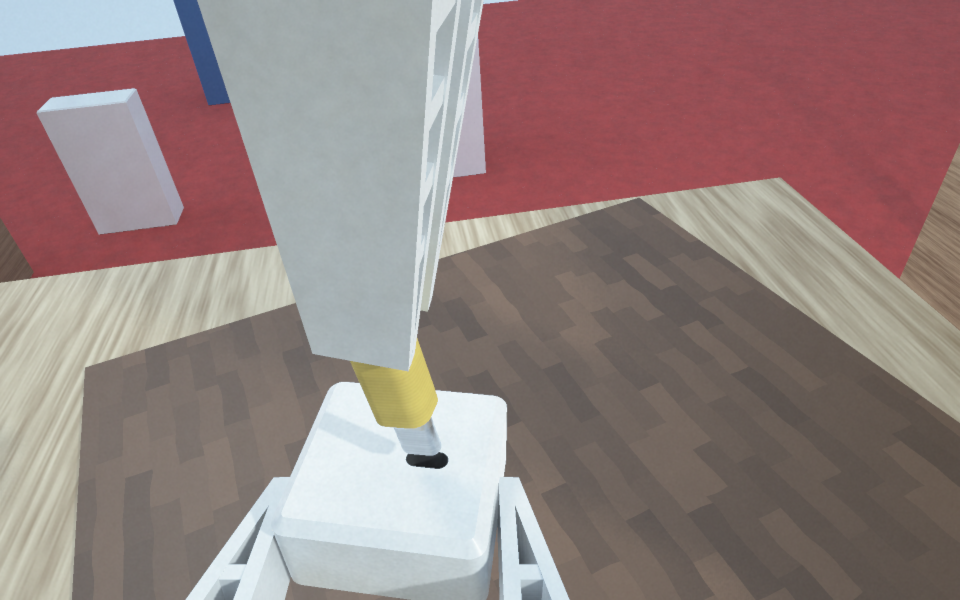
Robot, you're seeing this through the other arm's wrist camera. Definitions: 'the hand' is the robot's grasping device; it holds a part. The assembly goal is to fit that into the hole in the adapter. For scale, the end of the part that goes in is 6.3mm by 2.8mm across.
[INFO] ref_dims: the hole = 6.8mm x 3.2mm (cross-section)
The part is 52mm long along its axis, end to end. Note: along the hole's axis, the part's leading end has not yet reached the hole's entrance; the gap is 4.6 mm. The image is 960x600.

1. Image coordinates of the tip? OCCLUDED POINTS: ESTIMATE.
(422, 447)

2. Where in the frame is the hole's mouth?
(427, 459)

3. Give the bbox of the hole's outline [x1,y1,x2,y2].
[405, 449, 448, 468]

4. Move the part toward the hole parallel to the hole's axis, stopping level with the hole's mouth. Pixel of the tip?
(424, 466)

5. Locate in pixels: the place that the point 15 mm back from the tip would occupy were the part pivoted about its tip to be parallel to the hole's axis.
(414, 377)

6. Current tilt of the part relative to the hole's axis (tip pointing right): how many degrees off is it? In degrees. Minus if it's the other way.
11

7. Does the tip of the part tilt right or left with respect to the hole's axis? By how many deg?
Right, 11°

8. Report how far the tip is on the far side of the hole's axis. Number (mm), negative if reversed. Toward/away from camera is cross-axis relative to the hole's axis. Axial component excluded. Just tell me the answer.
-1

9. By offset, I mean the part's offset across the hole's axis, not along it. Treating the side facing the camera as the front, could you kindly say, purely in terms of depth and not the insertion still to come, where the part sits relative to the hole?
In front of it

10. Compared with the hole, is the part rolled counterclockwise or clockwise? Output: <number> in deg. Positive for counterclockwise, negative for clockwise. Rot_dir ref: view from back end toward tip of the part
-8

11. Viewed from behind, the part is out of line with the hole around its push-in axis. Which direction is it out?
Clockwise

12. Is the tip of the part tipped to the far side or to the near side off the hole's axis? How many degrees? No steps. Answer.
Near side, 6°

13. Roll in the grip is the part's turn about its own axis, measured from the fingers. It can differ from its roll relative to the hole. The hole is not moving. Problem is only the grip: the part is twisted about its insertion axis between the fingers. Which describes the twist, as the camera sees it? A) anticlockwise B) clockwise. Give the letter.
B
